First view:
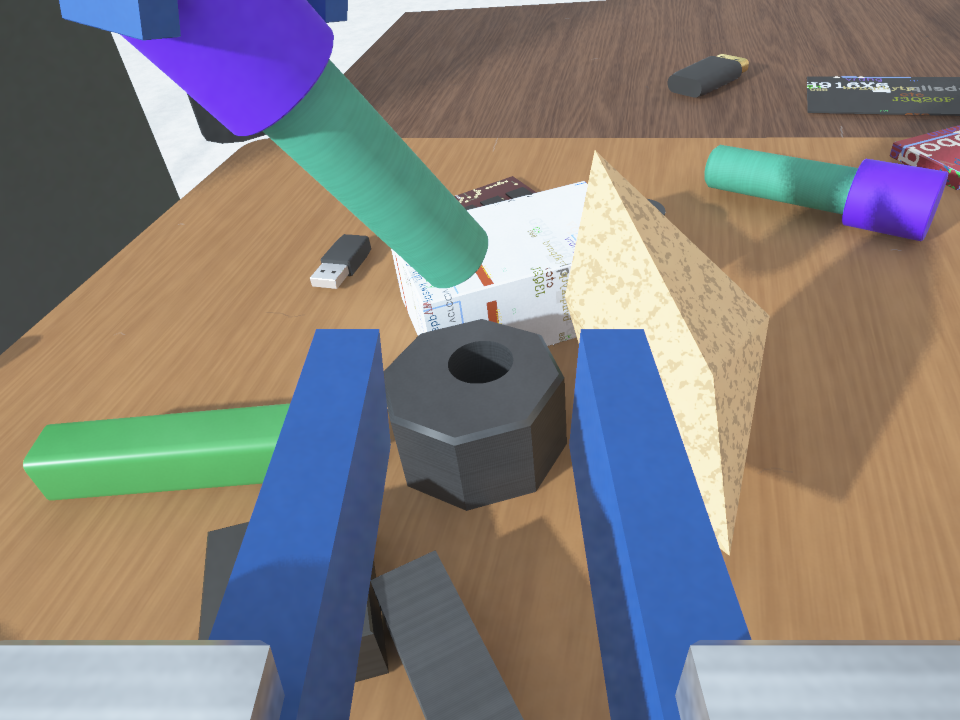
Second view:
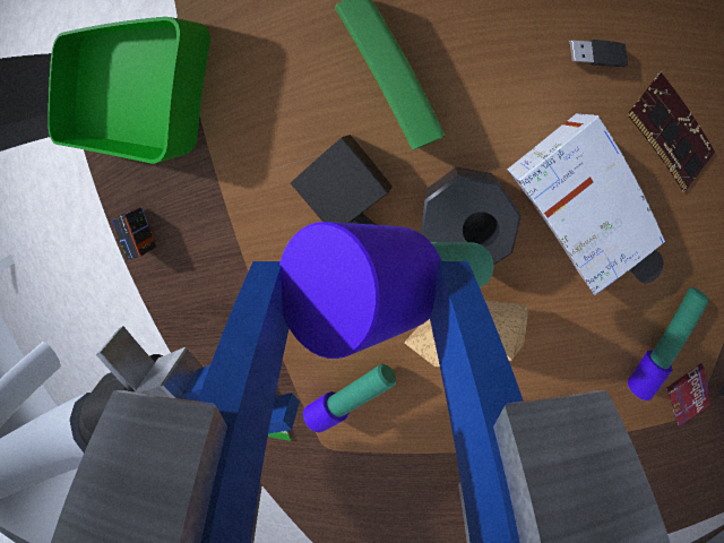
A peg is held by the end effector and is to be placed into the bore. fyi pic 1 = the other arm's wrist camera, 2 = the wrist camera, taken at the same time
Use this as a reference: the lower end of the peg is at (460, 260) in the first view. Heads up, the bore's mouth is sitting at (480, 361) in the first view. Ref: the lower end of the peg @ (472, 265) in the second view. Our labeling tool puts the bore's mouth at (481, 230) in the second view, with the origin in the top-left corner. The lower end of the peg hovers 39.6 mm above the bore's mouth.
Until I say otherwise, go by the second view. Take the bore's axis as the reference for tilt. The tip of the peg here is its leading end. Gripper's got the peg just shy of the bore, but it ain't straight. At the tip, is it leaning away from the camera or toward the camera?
Away
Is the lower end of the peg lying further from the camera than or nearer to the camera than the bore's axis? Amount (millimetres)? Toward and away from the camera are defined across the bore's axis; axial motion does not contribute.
0.0 mm
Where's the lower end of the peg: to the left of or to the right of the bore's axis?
left
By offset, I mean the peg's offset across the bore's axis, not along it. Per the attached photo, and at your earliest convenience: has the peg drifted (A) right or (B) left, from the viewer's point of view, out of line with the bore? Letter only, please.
B
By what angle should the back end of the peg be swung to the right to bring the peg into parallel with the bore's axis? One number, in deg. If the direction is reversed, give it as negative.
17
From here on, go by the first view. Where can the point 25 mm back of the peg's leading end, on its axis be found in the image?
(398, 198)
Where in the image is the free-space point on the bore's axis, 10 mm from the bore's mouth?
(476, 334)
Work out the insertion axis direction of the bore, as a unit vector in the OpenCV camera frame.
[0.10, 0.76, 0.64]
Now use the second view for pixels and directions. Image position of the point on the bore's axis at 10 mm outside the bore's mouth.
(483, 236)
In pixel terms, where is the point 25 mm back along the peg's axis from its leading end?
(450, 269)
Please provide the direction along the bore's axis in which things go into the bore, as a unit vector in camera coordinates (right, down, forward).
[0.22, -0.45, 0.87]
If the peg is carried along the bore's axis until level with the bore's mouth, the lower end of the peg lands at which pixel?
(467, 233)
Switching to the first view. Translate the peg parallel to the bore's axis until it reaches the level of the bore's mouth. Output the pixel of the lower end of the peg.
(477, 378)
